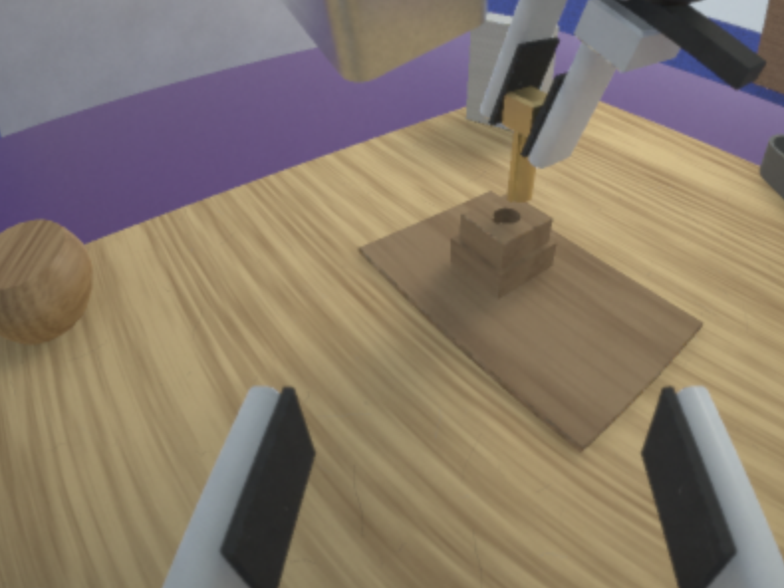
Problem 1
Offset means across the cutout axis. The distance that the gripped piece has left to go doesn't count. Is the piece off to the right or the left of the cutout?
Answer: It's off to the right.
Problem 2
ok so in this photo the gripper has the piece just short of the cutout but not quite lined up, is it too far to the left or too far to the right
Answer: too far to the right
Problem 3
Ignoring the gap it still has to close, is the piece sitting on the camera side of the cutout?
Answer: No
